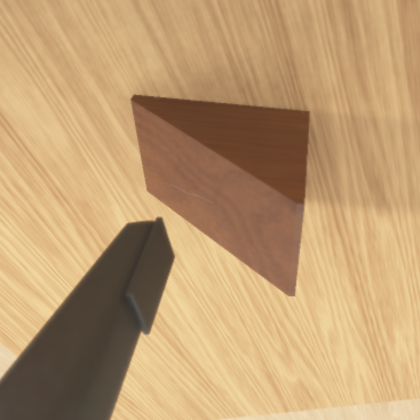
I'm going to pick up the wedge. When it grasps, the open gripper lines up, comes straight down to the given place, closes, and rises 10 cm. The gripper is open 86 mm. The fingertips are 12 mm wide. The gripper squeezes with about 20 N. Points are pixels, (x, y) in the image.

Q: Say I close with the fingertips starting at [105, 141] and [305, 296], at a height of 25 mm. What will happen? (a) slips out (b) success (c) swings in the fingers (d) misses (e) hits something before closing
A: a
